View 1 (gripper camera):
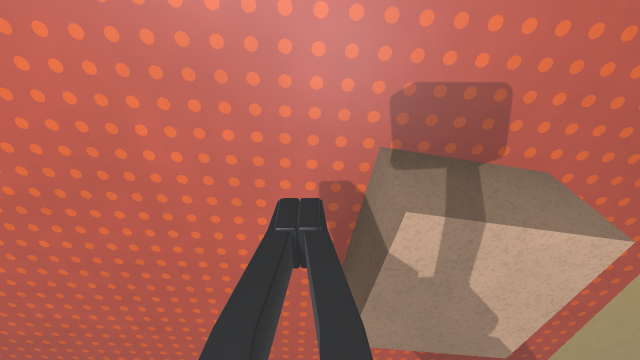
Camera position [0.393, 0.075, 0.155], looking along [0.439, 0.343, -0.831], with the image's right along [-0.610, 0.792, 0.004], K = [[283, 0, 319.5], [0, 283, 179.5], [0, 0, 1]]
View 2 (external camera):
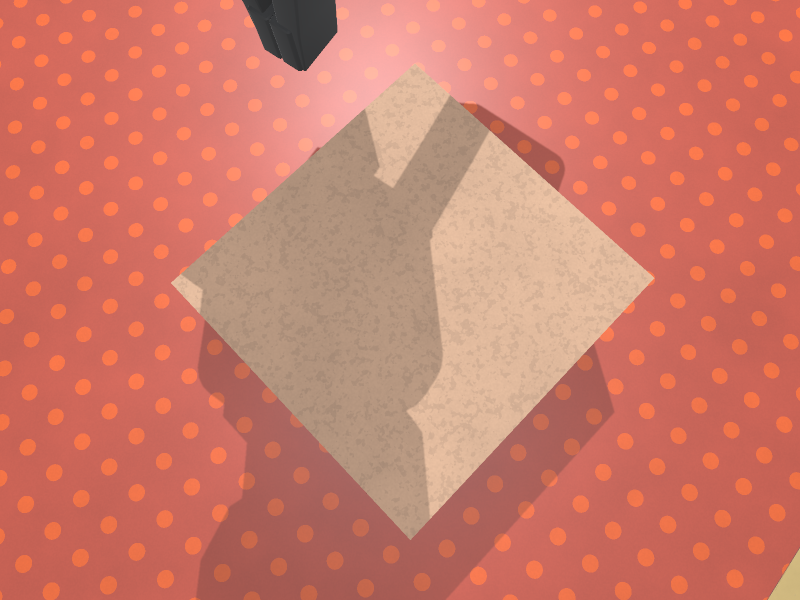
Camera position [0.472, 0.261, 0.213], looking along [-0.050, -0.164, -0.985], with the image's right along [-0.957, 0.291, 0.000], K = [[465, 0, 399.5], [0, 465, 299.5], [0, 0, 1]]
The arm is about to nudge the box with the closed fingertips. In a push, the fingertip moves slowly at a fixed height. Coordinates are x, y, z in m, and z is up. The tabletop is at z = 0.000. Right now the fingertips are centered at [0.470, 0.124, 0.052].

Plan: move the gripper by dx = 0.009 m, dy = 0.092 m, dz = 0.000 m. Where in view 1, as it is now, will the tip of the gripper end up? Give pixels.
[416, 296]

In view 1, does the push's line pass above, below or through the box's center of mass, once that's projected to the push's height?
Below it

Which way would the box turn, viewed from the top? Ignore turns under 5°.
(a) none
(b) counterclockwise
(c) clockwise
b

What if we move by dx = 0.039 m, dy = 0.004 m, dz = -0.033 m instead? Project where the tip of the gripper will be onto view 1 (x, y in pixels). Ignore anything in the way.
[272, 222]

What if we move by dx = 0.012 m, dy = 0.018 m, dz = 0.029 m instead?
[316, 298]

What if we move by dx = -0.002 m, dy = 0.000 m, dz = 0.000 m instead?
[303, 215]

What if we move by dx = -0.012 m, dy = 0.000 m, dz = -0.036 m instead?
[316, 163]

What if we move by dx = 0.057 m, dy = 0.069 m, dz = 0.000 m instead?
[336, 319]

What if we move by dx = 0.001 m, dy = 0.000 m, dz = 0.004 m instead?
[299, 224]

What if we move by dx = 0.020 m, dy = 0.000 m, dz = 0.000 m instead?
[278, 240]
